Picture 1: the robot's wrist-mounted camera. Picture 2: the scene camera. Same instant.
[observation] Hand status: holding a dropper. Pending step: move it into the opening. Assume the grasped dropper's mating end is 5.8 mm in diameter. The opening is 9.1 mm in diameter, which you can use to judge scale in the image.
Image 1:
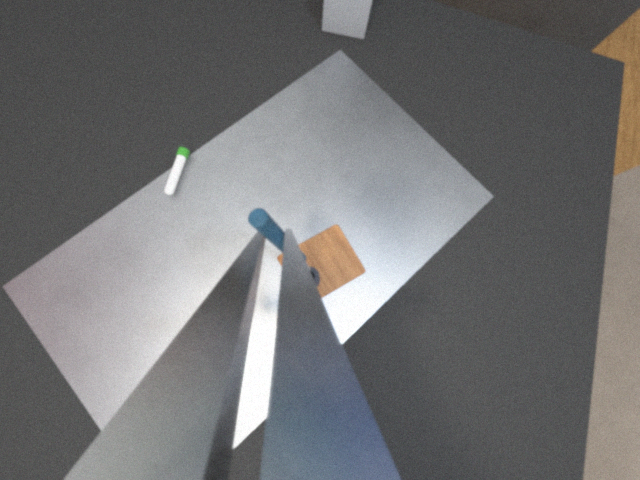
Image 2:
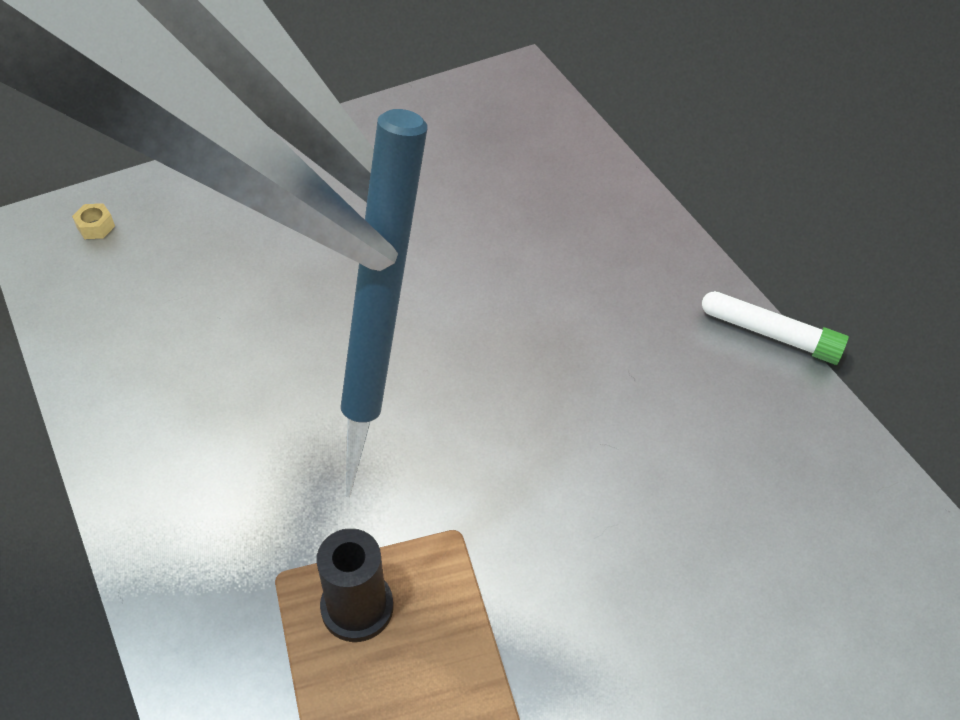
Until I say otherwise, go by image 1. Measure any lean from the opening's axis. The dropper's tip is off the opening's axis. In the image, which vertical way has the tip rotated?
Down

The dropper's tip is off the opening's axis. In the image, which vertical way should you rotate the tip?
Up

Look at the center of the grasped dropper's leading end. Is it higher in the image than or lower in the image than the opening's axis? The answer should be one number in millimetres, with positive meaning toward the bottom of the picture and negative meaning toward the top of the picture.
-2.3

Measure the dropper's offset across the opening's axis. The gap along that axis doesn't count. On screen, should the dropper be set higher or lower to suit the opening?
lower

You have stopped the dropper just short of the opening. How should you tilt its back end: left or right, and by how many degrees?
Right, 14°

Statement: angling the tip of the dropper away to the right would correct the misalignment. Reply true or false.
false
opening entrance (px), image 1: [309, 276]
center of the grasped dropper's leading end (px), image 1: [309, 268]
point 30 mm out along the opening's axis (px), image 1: [310, 272]
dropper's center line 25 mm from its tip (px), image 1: [301, 260]
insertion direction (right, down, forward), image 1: [-0.05, 0.23, 0.97]
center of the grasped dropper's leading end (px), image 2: [348, 495]
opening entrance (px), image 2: [348, 557]
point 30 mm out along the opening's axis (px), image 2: [339, 502]
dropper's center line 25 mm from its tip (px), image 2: [358, 423]
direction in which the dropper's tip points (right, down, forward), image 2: [-0.18, 0.76, 0.63]
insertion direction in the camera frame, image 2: [-0.02, 0.61, 0.79]
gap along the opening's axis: 33.1 mm
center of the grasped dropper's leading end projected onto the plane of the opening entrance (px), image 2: [357, 556]
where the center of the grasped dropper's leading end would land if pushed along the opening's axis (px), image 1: [309, 273]
